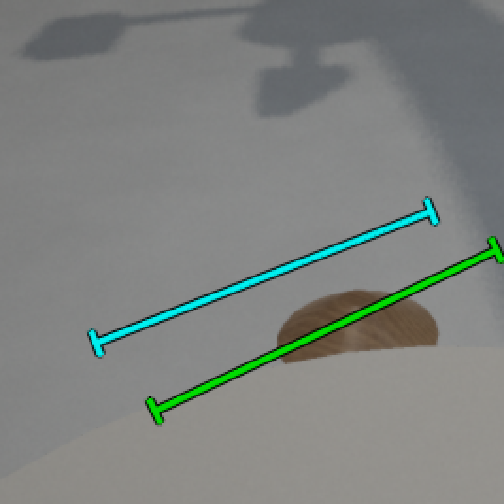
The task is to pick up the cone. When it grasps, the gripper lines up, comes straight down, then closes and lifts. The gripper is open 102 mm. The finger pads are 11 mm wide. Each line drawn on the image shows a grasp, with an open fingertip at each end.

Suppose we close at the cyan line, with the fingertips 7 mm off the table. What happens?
The fingers miss it, and close on air.
